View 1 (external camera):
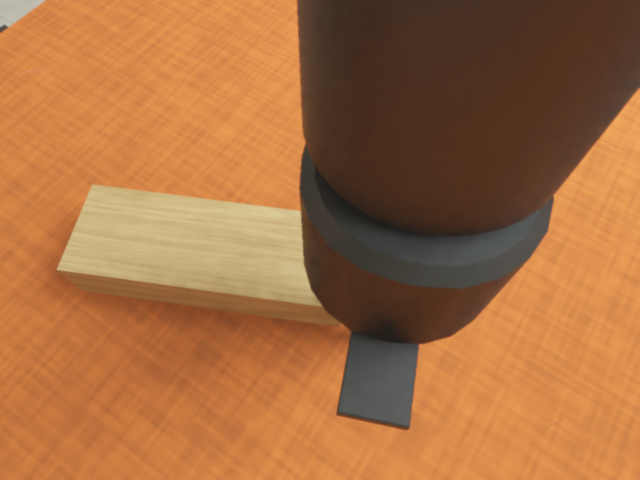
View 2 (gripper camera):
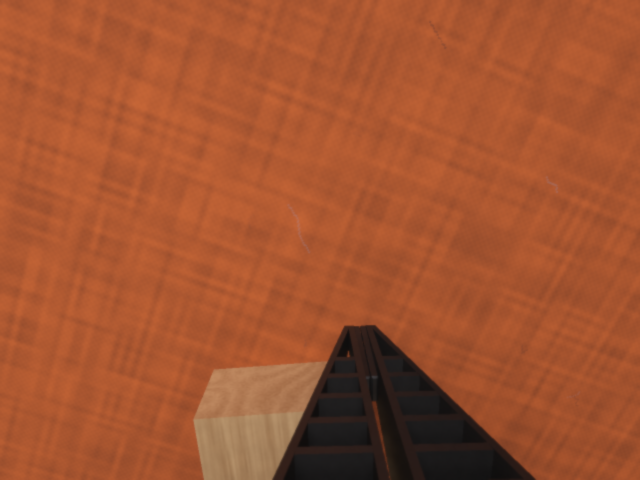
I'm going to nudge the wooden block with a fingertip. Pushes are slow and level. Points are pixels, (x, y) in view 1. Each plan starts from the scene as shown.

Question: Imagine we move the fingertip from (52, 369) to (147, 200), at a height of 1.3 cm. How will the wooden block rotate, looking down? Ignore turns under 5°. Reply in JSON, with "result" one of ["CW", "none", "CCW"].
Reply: {"result": "CW"}

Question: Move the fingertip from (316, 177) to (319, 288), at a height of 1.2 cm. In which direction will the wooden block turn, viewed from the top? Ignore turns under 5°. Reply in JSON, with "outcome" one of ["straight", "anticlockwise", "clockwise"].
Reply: {"outcome": "clockwise"}

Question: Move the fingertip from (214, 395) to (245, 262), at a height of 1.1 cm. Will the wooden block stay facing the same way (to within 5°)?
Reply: No

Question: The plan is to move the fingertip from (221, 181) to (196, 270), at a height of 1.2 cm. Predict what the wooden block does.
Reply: It slides, and turns counterclockwise by about 15° (seen from above).

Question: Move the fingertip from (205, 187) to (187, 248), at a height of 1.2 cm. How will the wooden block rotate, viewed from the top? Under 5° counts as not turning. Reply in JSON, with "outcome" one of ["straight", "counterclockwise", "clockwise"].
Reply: {"outcome": "counterclockwise"}

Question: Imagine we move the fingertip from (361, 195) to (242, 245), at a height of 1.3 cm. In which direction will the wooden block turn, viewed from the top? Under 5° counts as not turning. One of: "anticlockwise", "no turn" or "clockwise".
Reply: clockwise

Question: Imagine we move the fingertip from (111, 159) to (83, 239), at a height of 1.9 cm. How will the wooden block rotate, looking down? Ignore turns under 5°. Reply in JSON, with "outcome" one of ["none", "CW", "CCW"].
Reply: {"outcome": "CCW"}

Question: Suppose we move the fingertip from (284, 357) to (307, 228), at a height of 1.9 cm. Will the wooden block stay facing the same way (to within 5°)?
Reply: No
